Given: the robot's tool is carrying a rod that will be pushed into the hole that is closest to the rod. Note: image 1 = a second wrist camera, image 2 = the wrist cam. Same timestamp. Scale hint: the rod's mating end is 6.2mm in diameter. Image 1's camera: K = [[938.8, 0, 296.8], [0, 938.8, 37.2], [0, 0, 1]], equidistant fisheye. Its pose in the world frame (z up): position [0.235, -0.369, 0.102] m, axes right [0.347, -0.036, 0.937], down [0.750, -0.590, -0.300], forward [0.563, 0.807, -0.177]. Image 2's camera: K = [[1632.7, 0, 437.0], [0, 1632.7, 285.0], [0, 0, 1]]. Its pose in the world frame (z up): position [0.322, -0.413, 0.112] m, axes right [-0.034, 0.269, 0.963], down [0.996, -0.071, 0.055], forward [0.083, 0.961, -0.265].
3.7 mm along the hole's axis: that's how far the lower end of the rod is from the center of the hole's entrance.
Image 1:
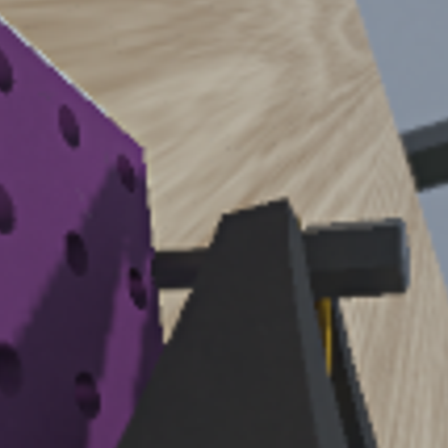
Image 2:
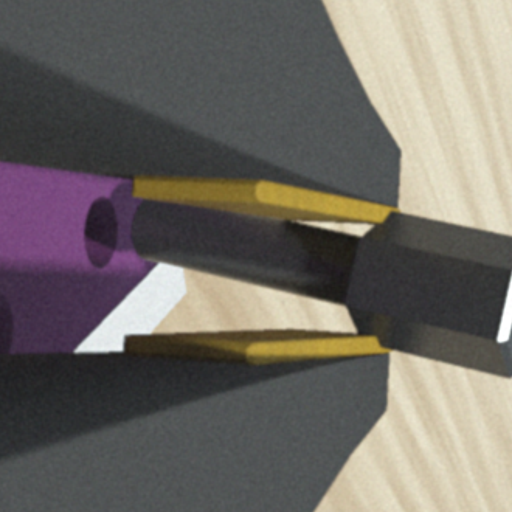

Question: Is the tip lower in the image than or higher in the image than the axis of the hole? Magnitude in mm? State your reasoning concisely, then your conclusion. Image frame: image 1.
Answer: Tip at (157, 270), hole at (137, 288)
Gap along the axis ≈ 3.7 mm
Pushed straight in, it lands at (135, 275)
Its miss has a component of 12.9 px toward the top of the picture
Scale that way ≈ 6.65 px/mm
Offset = 12.9 / 6.65 = 1.9 mm
So: higher, 1.9 mm
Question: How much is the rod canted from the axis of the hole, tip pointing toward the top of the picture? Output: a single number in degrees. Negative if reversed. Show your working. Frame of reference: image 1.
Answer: Tip at (157, 270)
30 mm back along its center line: (357, 258)
If it were straight, that would be at (349, 219)
The difference has a component of 40.1 px toward the bottom of the picture
At about 7.05 px/mm, that's 40.1 / 7.05 = 5.7 mm
Its back end leans asin(5.7 / 30) = 11° that way, so its tip points toward the top of the picture
So: 11
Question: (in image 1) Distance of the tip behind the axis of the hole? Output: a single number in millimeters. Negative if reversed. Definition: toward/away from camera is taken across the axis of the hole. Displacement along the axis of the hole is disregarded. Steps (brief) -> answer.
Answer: Image 1: tip at (157, 270), hole at (137, 288)
Image 2: tip at (148, 224), hole at (101, 232)
Let g be the gap along the axis, d the offset away from image 1's camera, and s the offset downward in image 1
s ≈ -1.9 mm
In image 1 it looks 3.6 mm out along the axis: 0.91 g + 0.4 d = 3.6
In image 2 it looks -0.9 mm across the axis (down is positive): 0.69 d + 0.73 s = -0.9
Solving: g = 3.6 mm, d = 0.7 mm
So: 0.7
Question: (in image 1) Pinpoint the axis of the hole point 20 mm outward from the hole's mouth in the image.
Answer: (261, 257)
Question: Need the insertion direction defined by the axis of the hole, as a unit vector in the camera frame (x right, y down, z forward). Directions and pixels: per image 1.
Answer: [-0.94, 0.30, 0.18]
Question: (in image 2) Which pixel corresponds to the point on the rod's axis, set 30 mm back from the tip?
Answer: (453, 294)
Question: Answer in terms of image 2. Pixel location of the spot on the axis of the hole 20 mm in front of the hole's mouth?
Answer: (313, 243)
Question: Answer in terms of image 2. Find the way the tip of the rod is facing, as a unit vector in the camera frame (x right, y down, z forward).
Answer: [-0.91, -0.20, 0.37]
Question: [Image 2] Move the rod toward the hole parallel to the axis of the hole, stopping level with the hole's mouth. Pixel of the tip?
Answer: (111, 222)
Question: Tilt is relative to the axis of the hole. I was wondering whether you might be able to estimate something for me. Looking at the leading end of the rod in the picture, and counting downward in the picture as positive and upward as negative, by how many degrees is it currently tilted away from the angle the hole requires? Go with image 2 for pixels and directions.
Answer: -9°
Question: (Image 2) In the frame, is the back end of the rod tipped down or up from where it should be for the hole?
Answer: down
